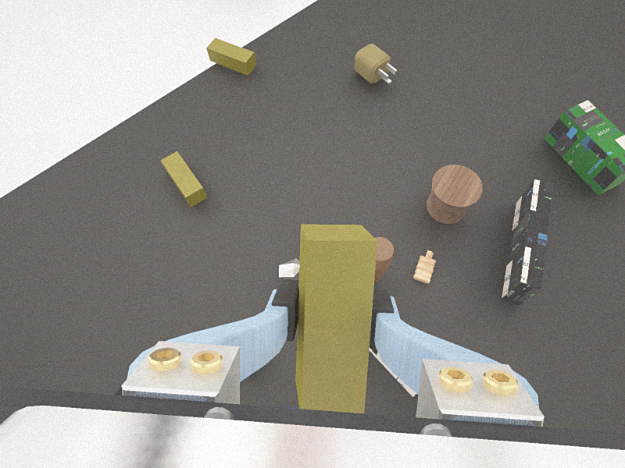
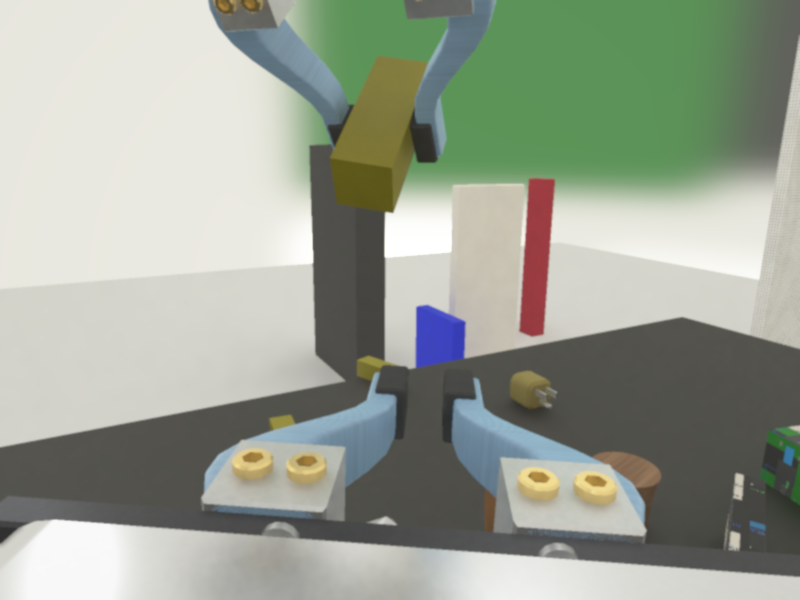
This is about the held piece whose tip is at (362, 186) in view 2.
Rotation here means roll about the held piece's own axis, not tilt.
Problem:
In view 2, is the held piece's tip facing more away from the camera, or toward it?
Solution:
Toward
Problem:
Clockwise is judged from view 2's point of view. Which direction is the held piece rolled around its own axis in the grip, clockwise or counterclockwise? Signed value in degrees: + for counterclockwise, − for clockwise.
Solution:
-11
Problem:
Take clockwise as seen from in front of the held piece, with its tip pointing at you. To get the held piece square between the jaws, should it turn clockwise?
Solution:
No
